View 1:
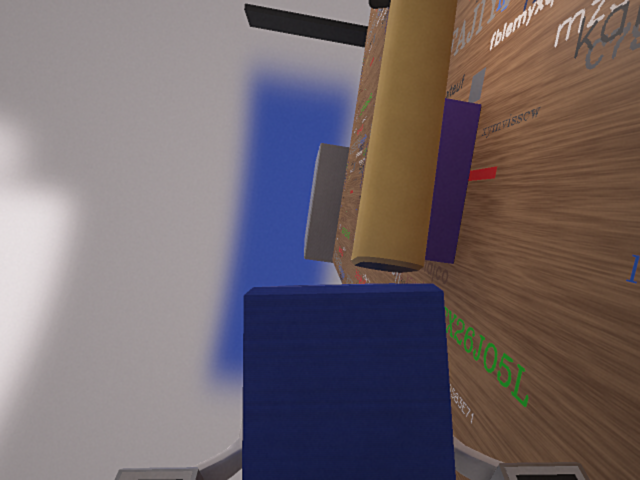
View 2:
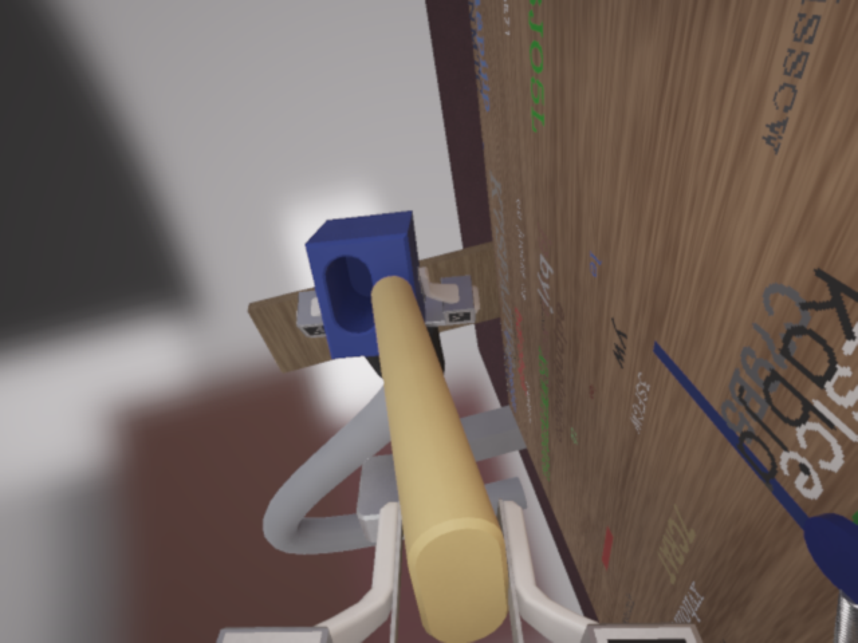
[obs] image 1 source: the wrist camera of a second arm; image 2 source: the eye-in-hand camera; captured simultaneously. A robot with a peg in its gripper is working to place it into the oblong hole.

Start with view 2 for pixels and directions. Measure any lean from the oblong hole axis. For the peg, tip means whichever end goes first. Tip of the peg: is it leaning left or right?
Left.
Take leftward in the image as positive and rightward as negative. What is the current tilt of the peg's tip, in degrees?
9.5°
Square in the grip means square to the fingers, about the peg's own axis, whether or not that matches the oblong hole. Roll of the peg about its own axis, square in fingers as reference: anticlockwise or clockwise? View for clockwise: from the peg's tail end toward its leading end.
Anticlockwise
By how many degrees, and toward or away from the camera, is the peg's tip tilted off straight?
4.5 degrees, away from the camera.
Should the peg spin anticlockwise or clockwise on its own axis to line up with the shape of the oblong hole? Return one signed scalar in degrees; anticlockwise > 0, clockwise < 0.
-1.6
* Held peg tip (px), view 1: (382, 267)
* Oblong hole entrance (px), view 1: (319, 285)
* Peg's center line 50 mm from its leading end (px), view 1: (405, 107)
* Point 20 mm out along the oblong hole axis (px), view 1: (318, 221)
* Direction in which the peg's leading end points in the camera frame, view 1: [-0.16, 0.98, -0.12]
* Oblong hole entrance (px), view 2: (351, 297)
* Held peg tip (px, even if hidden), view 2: (395, 312)
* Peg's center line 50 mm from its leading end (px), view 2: (410, 372)
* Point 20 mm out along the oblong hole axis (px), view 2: (343, 316)
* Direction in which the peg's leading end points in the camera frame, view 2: [-0.17, -0.41, 0.89]
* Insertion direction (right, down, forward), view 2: [0.01, -0.44, 0.90]
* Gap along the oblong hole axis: 4.6 mm
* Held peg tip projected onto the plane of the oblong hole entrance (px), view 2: (396, 308)
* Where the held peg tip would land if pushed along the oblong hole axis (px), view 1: (383, 283)
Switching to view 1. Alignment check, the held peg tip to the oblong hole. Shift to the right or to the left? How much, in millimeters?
Left, 19.1 mm
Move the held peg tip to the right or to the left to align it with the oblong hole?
Left
